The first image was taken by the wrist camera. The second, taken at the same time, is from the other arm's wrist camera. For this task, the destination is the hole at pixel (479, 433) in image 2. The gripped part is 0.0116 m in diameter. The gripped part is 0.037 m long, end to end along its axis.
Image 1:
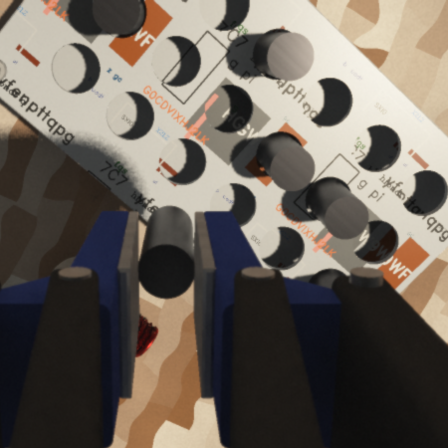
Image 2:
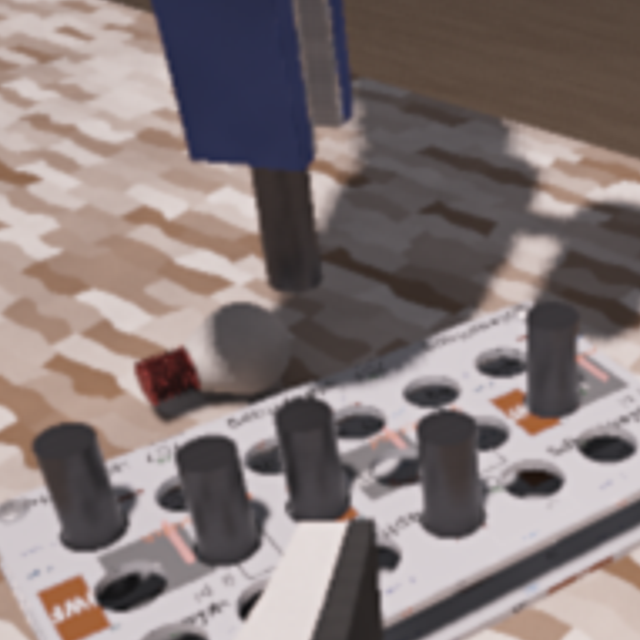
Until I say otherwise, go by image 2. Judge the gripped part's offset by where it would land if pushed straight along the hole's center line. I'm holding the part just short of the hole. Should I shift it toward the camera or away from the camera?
I should shift it toward the camera.
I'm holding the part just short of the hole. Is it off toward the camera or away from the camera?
It's off away from the camera.
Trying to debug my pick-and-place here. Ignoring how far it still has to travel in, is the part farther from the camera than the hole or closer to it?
Farther
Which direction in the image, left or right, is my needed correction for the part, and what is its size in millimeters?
Right, 35 mm
